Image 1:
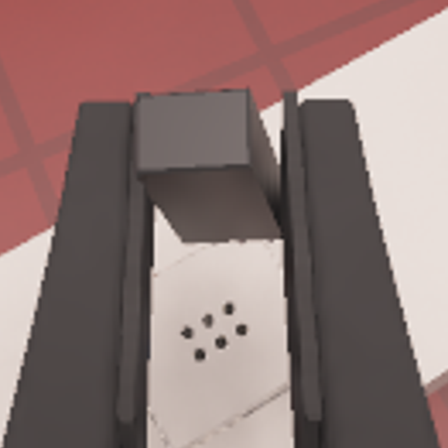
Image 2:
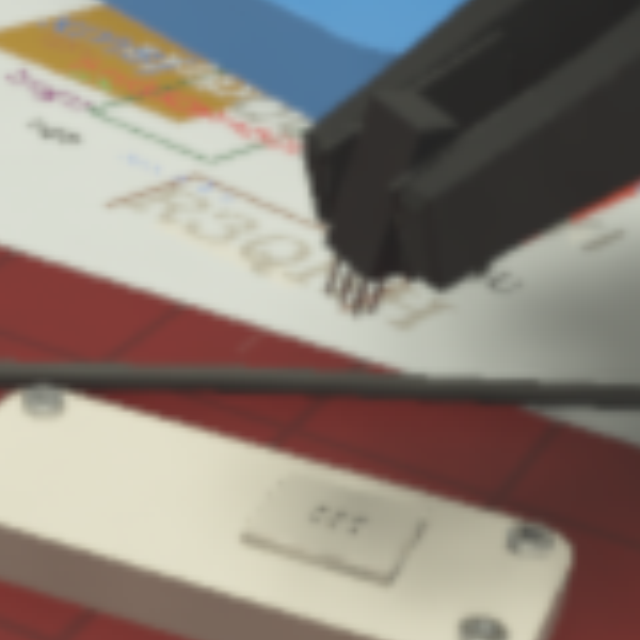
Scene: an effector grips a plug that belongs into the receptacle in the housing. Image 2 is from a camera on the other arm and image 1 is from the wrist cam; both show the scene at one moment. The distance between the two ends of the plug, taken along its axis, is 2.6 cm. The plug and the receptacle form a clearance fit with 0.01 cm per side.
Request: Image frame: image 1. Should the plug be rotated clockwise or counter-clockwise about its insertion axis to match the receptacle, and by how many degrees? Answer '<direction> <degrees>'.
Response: counter-clockwise 30
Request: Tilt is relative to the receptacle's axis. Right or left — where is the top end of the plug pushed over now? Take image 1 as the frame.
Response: It is pushed over to the left.
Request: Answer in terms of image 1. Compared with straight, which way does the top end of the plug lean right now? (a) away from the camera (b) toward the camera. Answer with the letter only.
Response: b
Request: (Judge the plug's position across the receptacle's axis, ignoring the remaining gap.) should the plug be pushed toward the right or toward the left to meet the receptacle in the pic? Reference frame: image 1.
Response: toward the left
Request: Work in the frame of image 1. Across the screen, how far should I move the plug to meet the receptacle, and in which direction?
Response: 2 mm to the left
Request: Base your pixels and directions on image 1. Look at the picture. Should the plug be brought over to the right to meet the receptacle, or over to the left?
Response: left
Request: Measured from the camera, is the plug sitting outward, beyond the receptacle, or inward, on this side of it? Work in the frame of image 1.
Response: Outward
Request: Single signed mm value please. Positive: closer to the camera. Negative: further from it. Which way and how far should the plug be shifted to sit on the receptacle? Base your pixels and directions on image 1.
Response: 1
